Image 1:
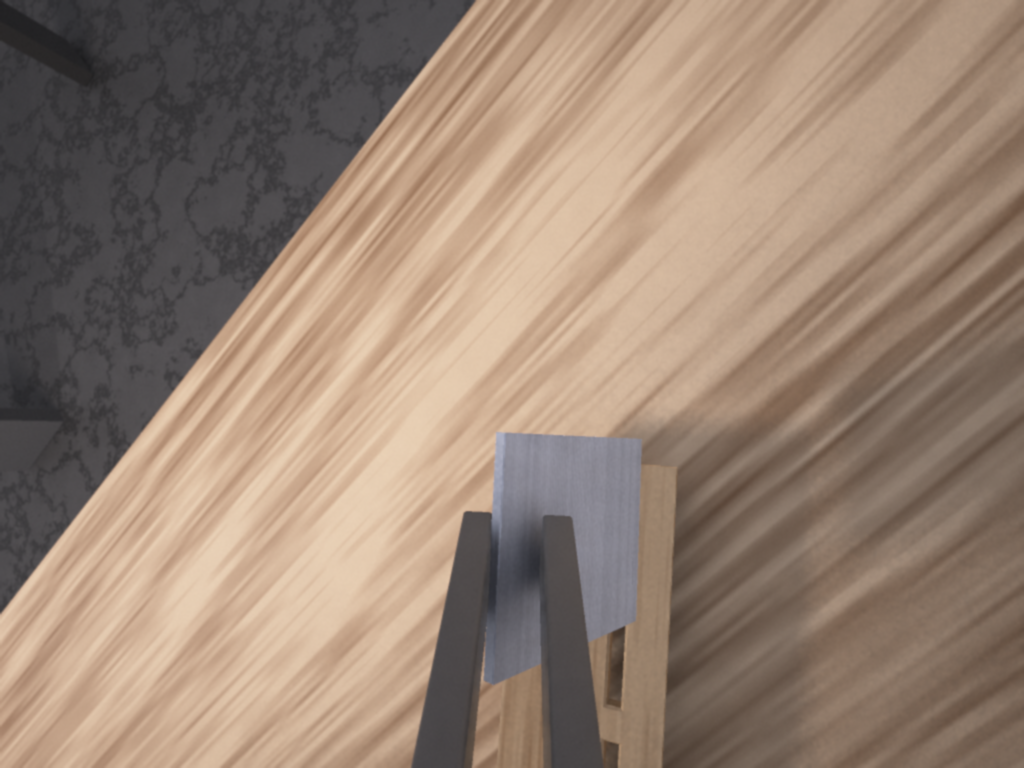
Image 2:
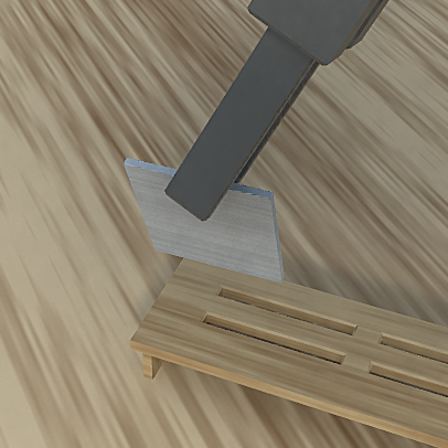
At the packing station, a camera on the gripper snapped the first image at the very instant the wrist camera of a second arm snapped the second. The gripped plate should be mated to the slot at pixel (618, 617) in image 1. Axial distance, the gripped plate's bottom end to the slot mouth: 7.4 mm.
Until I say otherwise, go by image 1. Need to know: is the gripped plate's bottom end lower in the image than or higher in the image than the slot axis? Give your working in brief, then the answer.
Leading end at [634, 527], slot at [618, 617]
Gap along the axis ≈ 7.4 mm
Pushed straight in, it lands at [639, 523]
Its miss has a component of 96.6 px toward the top of the picture
Scale that way ≈ 4.1 px/mm
Offset = 96.6 / 4.1 = 23.6 mm
Answer: Higher
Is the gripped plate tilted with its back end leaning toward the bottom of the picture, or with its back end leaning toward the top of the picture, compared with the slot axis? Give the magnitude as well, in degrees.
2° up
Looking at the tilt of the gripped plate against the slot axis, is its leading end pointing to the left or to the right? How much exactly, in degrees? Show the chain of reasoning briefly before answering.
Leading end at [634, 527]
30 mm back along its center line: [560, 542]
If it were straight, that would be at [611, 553]
The difference has a component of 53.5 px to the left
At about 5.16 px/mm, that's 53.5 / 5.16 = 10.4 mm
Its back end leans asin(10.4 / 30) = 20° that way, so its leading end points to the right
Answer: 20° right
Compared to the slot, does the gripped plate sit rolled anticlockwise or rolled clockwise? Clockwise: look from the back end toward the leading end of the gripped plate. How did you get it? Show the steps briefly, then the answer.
Across its leading end, its midline runs from [632, 619] to [637, 438]
Matched to the slot, that would run from [629, 618] to [639, 438]
So it's rolled about 2° anticlockwise
Answer: Anticlockwise
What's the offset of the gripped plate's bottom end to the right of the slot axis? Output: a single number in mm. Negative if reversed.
5.6
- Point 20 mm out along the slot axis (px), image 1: [601, 646]
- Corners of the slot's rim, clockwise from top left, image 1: [615, 528], [630, 530], [620, 709], [605, 705]
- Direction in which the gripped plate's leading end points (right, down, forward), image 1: [0.67, 0.09, 0.74]
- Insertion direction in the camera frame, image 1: [0.37, 0.08, 0.92]
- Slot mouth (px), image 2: [285, 309]
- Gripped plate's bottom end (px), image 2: [218, 263]
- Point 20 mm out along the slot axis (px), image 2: [289, 262]
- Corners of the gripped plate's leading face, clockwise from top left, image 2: [157, 244], [284, 276], [282, 283], [155, 250]
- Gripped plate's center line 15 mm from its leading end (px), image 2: [212, 239]
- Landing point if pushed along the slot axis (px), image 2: [218, 280]
